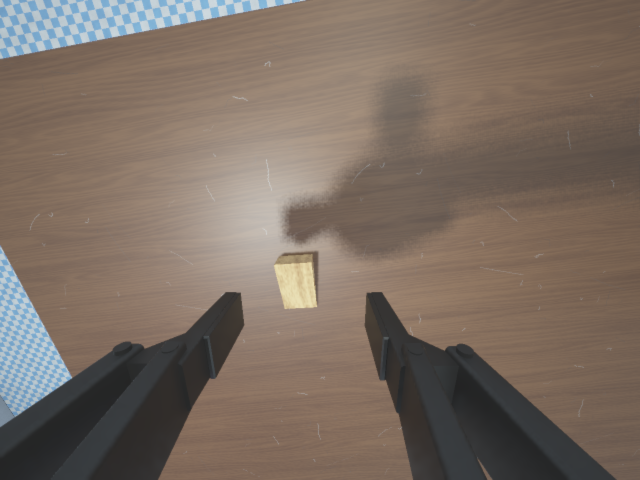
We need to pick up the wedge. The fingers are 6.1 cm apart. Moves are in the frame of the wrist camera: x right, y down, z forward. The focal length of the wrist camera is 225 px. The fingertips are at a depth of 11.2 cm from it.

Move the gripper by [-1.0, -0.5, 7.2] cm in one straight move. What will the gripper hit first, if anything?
Nothing

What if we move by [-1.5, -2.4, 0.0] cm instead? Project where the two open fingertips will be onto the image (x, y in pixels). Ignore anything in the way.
[212, 261] and [334, 261]

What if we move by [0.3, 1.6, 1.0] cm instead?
[255, 332] and [367, 333]

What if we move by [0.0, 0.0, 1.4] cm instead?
[251, 301] and [360, 301]

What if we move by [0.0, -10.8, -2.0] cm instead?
[226, 62] and [374, 60]

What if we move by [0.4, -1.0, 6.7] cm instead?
[277, 271] and [353, 271]

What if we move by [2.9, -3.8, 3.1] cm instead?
[305, 234] and [401, 234]

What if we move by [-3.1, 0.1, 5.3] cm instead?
[225, 288] and [307, 288]

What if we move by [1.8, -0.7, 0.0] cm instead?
[278, 294] and [401, 295]
